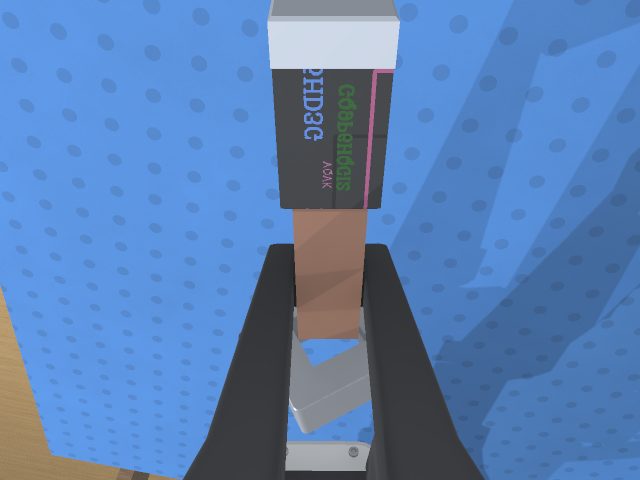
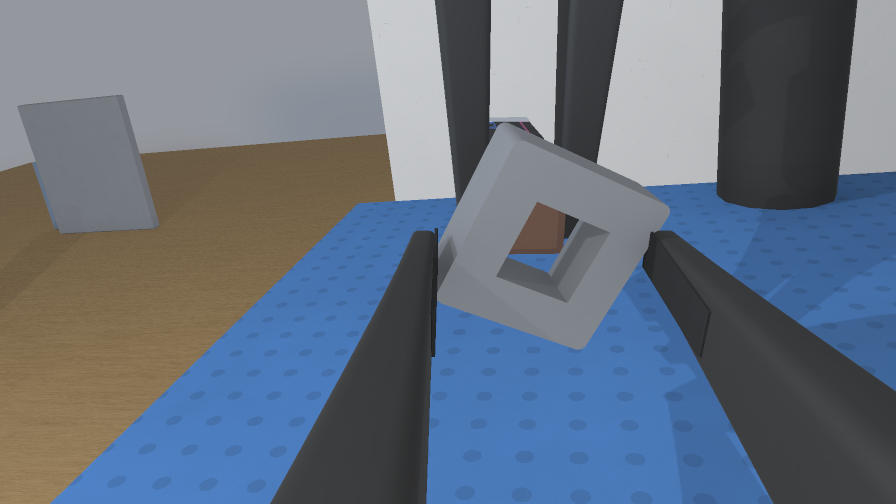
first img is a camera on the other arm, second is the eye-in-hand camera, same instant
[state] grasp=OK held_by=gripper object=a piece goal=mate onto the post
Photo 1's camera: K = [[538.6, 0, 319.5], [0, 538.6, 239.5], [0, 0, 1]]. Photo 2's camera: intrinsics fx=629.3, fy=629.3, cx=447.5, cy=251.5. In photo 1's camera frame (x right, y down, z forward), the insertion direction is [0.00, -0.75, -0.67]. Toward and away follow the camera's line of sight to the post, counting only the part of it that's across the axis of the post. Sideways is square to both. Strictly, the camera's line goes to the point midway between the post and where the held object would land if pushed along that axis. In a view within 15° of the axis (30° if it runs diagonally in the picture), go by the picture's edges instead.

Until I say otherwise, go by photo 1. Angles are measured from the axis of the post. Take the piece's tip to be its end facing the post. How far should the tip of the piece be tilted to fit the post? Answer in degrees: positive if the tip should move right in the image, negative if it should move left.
+7°
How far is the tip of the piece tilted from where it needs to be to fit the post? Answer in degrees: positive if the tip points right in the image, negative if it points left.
-7°
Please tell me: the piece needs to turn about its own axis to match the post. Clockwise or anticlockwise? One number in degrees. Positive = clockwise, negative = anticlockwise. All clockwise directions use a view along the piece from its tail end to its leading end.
-26
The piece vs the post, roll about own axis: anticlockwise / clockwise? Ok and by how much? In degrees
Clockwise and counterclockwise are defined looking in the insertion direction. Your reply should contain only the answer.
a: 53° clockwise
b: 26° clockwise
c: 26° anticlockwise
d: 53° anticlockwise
b
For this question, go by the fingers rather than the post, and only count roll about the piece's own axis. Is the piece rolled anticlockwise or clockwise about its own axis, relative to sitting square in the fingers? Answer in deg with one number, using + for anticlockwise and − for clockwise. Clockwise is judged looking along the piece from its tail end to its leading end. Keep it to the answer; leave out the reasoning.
-26
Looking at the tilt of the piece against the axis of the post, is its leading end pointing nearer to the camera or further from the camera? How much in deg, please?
nearer, 5°
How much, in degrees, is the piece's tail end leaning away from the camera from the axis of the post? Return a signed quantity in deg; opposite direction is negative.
5
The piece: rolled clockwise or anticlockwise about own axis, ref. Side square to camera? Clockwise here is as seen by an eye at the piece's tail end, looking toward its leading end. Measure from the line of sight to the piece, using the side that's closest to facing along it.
clockwise
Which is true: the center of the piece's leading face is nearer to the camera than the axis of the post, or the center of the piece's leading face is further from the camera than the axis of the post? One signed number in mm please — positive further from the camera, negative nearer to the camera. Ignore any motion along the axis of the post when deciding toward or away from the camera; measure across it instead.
-0.4
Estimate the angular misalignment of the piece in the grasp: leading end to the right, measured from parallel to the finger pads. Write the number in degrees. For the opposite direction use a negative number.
-9
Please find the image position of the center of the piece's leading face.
(327, 329)
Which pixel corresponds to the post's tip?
(327, 320)
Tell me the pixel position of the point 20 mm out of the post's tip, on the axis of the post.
(327, 364)
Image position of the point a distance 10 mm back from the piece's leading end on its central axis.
(331, 348)
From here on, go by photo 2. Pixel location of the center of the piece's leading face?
(534, 227)
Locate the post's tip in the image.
(531, 224)
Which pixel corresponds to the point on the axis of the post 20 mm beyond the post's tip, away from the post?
(547, 257)
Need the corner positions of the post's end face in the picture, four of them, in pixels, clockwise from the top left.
(506, 199), (559, 198), (556, 248), (504, 249)
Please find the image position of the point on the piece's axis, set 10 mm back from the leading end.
(547, 247)
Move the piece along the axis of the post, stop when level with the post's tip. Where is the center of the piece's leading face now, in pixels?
(531, 222)
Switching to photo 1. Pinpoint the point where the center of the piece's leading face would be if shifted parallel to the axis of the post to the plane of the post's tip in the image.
(327, 321)
